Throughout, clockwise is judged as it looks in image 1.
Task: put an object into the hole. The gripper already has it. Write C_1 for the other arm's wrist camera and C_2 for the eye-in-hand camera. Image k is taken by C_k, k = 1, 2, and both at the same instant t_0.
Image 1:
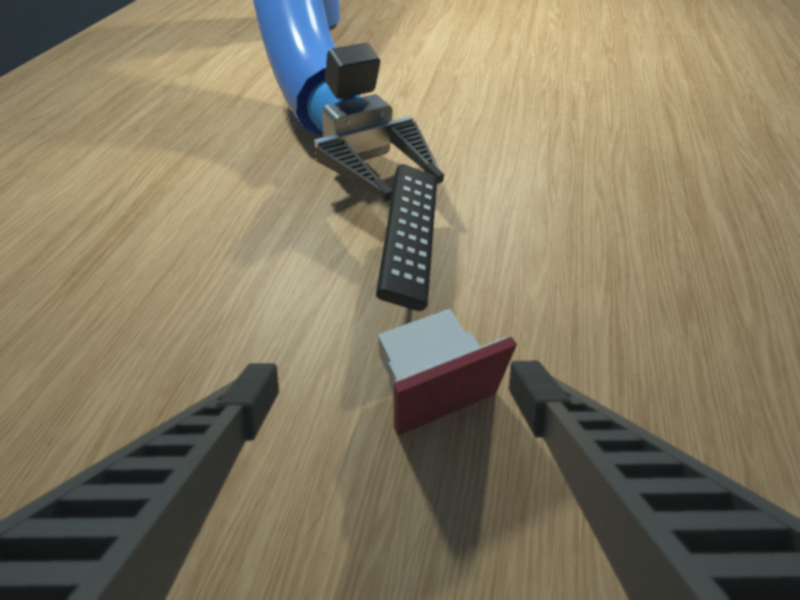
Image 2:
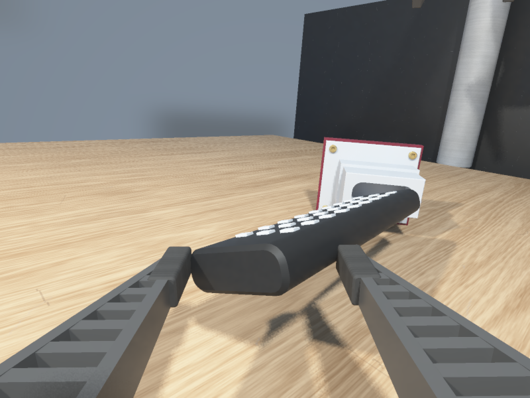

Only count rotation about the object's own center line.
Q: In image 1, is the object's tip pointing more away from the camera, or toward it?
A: toward

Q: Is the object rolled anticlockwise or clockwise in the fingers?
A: clockwise

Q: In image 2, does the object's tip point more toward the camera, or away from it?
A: away

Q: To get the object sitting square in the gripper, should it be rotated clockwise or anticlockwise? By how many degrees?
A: 13° anticlockwise
